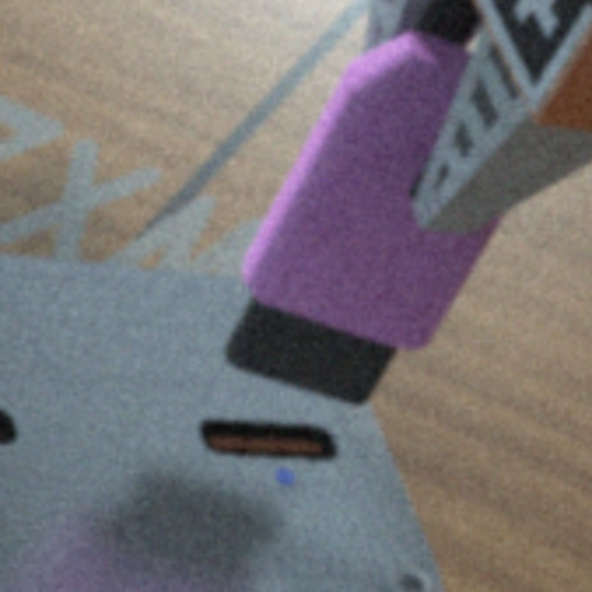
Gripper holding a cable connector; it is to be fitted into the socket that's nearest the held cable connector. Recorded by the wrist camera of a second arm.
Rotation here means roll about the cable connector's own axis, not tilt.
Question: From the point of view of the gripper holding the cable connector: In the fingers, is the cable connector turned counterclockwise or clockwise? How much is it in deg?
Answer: Clockwise, 20°

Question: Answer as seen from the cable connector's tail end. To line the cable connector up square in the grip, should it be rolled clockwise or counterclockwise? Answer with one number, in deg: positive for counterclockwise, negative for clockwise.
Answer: +20

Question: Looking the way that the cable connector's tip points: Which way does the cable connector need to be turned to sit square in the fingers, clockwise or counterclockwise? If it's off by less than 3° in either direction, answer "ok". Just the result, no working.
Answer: Counterclockwise
